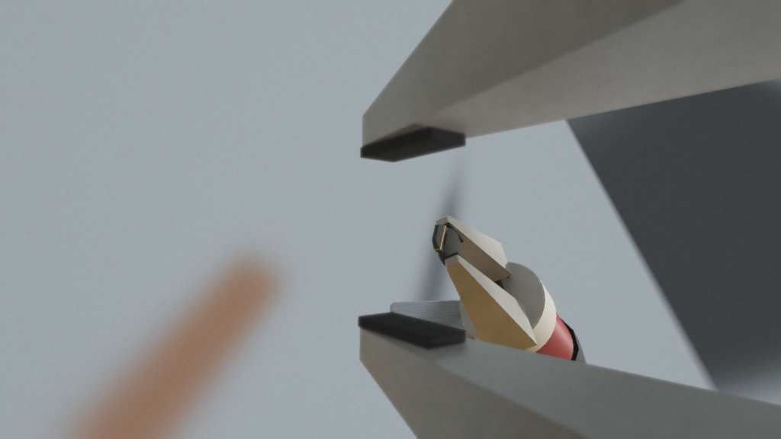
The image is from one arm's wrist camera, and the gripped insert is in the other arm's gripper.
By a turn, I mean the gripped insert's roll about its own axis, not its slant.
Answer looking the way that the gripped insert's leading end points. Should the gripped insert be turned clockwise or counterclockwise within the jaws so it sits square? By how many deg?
Clockwise, 24°
